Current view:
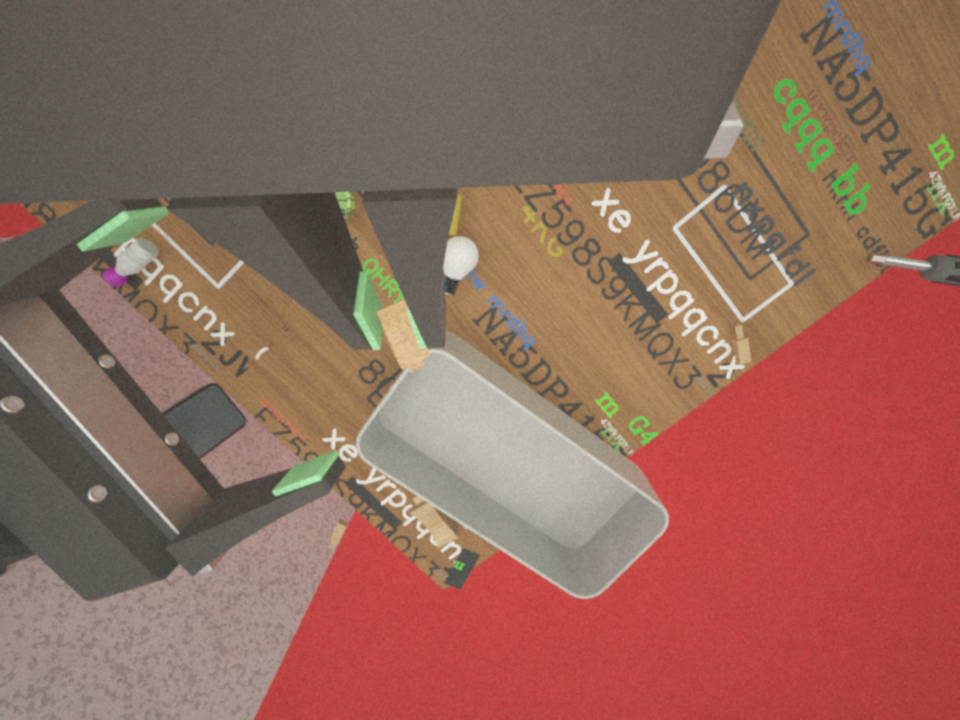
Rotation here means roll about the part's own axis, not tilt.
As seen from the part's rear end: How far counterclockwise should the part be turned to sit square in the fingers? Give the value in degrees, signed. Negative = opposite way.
-28
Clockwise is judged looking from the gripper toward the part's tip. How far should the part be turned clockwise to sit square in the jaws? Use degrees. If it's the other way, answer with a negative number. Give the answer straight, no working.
28
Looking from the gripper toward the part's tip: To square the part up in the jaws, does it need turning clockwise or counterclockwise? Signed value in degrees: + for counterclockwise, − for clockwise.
-28
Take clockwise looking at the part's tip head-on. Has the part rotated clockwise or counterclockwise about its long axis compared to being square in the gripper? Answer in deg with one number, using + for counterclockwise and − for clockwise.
-28
